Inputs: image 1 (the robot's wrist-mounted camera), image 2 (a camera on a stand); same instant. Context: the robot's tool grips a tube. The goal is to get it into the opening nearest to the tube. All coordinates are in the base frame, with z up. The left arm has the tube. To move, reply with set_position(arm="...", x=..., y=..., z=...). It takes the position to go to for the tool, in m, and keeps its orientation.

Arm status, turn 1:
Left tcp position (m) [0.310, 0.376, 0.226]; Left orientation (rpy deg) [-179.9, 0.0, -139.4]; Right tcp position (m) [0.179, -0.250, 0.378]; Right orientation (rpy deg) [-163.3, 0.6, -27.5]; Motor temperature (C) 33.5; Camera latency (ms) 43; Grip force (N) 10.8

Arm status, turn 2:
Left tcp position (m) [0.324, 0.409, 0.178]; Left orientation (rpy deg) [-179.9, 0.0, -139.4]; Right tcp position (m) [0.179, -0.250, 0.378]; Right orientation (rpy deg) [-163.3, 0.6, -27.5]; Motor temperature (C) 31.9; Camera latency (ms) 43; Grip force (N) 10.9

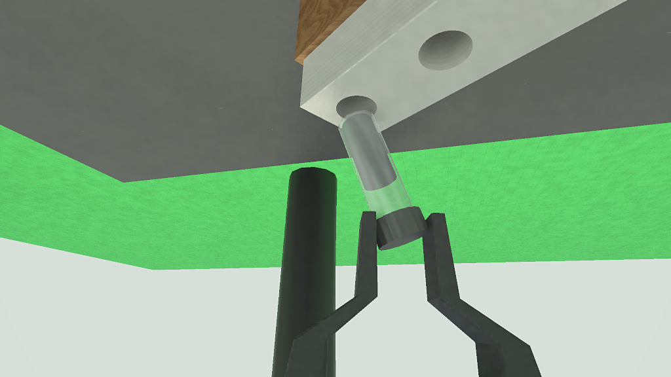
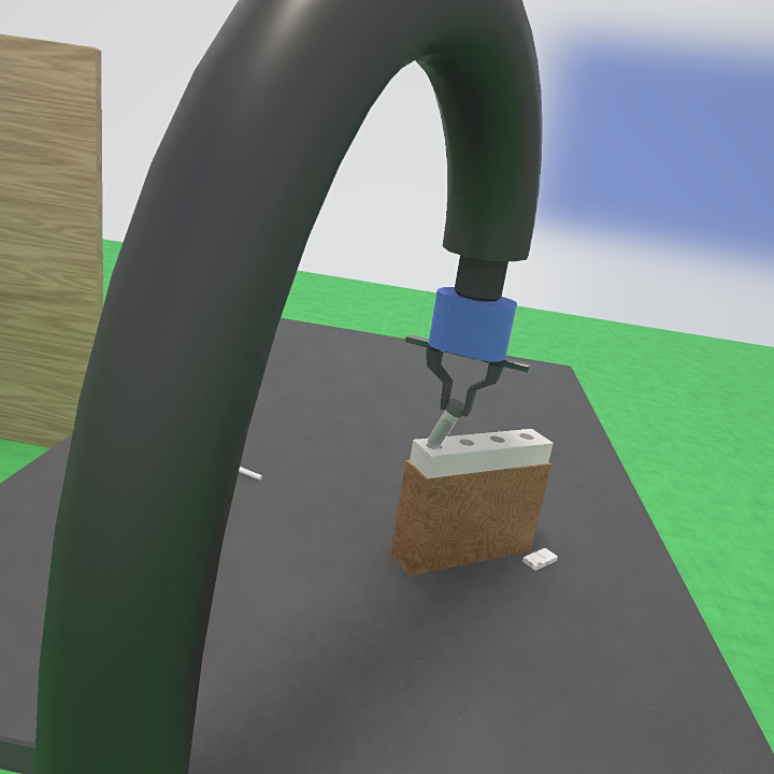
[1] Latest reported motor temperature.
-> 31.9 C
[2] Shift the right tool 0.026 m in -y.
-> set_position(arm="right", x=0.179, y=-0.276, z=0.378)
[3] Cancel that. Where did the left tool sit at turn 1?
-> [0.310, 0.376, 0.226]
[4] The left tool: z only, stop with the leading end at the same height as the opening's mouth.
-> set_position(arm="left", x=0.324, y=0.409, z=0.176)
